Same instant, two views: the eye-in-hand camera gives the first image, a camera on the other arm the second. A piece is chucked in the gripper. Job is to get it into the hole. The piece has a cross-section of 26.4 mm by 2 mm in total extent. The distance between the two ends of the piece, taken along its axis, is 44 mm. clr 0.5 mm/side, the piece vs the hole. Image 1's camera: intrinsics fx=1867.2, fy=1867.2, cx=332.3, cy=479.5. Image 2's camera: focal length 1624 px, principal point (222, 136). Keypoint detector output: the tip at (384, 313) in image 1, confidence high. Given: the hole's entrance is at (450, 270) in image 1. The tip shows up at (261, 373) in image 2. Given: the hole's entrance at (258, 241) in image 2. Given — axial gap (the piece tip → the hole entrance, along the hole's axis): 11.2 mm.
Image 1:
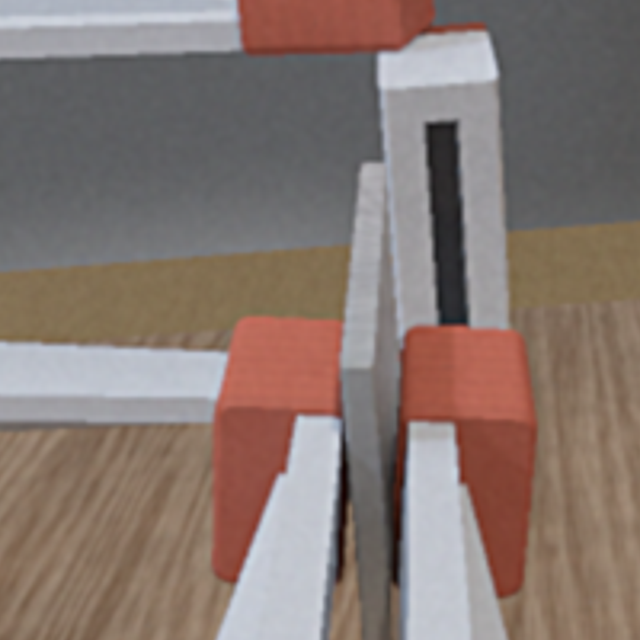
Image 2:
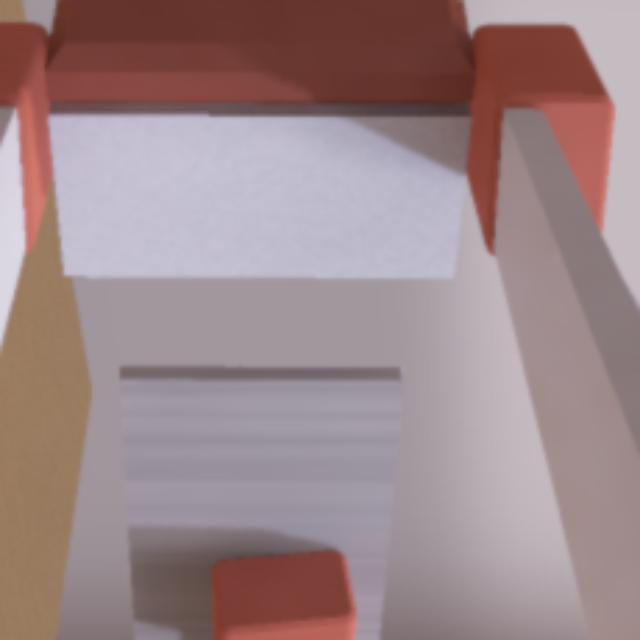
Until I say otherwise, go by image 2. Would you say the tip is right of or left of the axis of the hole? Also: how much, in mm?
0.3 mm right

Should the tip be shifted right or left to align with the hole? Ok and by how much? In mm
0.3 mm left

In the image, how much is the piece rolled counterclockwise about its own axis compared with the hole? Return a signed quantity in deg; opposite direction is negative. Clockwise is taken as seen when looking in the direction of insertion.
-1

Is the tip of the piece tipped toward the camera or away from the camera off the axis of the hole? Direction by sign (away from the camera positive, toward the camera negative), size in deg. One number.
1

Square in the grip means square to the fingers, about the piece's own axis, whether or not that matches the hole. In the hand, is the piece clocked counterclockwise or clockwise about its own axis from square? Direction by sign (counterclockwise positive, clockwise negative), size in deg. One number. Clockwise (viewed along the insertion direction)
6

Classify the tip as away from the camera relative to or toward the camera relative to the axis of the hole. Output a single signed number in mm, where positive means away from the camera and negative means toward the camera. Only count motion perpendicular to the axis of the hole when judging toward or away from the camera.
-6.0

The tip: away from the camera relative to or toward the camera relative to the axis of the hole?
toward

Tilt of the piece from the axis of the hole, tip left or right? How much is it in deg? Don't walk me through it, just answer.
0°

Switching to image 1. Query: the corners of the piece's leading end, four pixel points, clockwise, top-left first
(361, 163), (386, 162), (405, 453), (382, 455)

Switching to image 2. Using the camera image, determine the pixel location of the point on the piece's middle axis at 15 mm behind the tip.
(259, 478)

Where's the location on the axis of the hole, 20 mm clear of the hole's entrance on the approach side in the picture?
(258, 388)

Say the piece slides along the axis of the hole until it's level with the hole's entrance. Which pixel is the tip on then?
(262, 287)

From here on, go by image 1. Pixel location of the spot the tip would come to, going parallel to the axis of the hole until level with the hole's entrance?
(384, 271)
